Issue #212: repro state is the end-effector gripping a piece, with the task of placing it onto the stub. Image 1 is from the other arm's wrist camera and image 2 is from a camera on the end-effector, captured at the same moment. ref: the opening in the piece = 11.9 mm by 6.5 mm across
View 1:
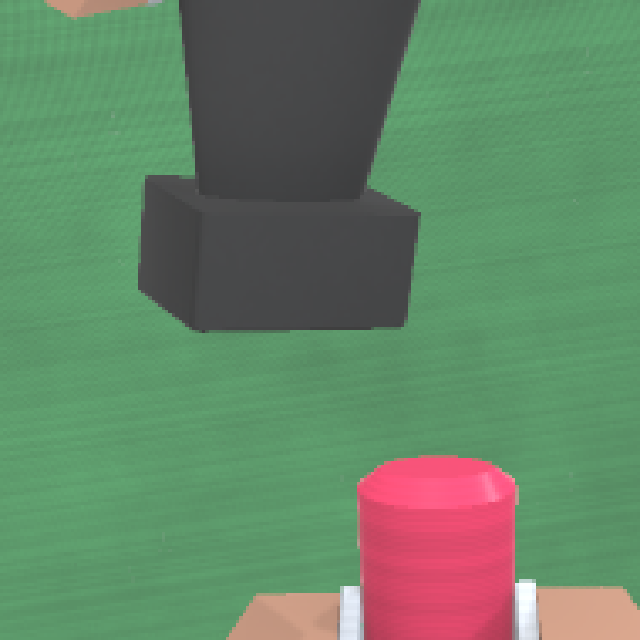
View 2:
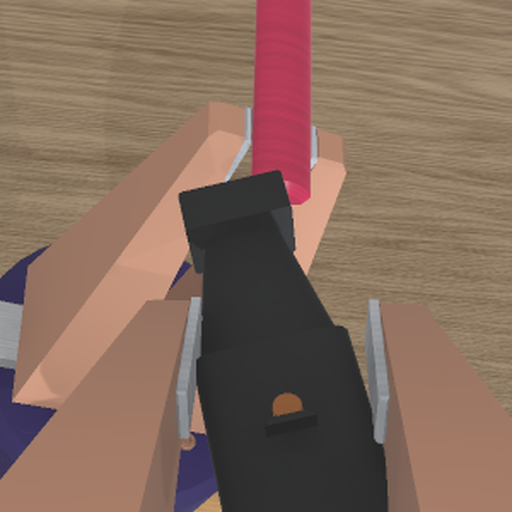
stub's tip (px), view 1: [436, 467]
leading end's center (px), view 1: [270, 309]
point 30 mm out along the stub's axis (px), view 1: [430, 49]
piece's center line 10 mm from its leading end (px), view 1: [284, 168]
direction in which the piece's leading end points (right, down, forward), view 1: [-0.10, 0.87, 0.48]
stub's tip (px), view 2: [280, 197]
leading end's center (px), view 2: [232, 203]
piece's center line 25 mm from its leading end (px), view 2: [263, 325]
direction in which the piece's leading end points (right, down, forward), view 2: [-0.18, -0.85, 0.50]
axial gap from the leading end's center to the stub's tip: 9.1 mm
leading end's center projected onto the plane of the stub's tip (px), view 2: [234, 157]
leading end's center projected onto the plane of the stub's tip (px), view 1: [278, 420]
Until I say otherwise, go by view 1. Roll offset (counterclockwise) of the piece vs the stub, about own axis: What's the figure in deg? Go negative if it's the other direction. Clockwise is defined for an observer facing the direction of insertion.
29
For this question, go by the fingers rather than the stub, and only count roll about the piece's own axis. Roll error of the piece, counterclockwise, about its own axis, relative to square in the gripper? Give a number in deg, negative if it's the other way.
5
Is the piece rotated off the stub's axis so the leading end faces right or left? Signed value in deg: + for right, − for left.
-9
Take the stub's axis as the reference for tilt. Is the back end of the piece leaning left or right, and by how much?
Right, 9°
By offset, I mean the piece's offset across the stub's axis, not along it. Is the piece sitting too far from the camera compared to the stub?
Yes
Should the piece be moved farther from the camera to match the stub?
No
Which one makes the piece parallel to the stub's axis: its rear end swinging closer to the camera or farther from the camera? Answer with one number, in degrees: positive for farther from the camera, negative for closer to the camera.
-12
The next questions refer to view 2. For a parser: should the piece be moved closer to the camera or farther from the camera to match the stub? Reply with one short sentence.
It should be moved farther from the camera.
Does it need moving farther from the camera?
Yes.
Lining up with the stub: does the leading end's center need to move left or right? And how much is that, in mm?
8.2 mm right
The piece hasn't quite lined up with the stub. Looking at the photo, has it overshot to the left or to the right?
It has overshot to the left.
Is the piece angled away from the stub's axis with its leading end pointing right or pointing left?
left
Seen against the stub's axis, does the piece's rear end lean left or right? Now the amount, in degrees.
13 degrees right
